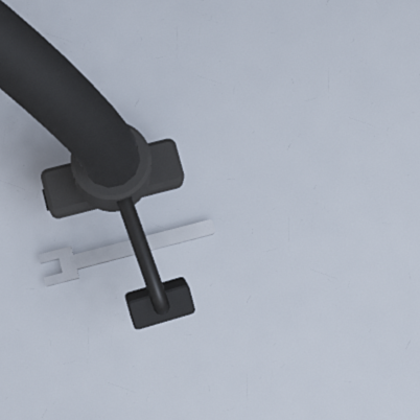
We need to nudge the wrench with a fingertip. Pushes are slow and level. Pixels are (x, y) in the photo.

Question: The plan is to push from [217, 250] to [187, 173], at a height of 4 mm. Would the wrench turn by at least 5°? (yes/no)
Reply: yes

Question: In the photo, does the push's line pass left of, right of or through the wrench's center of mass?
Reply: Right of it

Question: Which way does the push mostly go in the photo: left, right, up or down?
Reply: up
